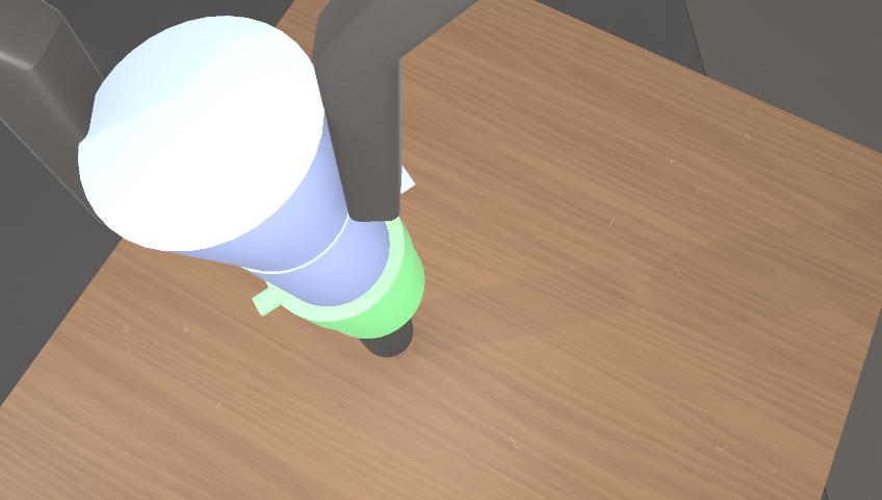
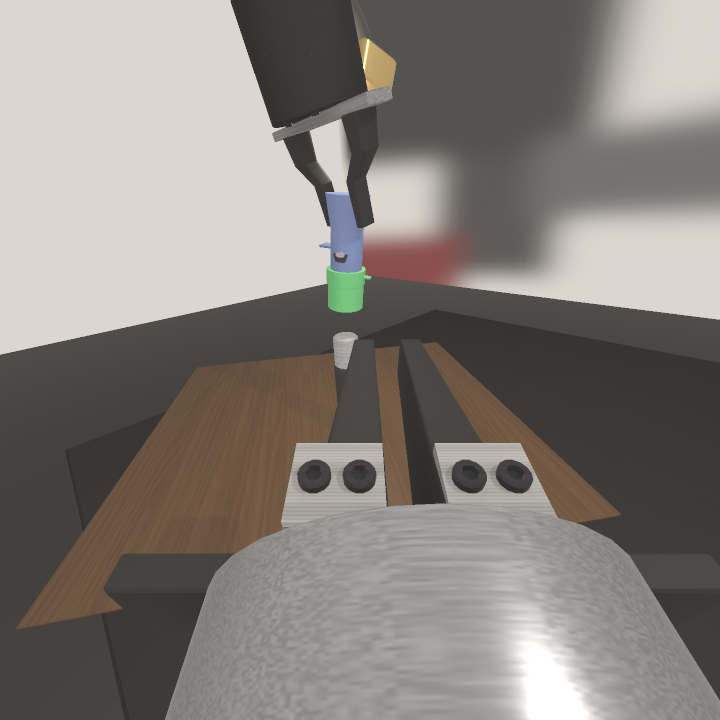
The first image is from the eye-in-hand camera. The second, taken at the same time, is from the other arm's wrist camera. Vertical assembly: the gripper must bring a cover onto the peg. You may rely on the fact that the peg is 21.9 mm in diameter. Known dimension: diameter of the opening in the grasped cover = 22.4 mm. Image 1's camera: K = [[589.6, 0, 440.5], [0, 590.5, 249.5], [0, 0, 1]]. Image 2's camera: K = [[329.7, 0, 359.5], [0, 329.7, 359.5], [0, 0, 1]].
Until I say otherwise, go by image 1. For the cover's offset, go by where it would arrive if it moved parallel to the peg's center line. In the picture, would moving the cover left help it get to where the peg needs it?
Yes
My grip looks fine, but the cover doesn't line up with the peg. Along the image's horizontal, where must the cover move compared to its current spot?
To the left of it.
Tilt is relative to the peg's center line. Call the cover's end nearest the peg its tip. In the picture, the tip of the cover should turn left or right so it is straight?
left
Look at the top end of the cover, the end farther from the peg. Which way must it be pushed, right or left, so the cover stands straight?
Right
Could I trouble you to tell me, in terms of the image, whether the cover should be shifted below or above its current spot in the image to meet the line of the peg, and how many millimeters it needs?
Above, 5 mm
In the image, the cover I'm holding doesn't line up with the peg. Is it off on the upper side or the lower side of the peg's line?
lower
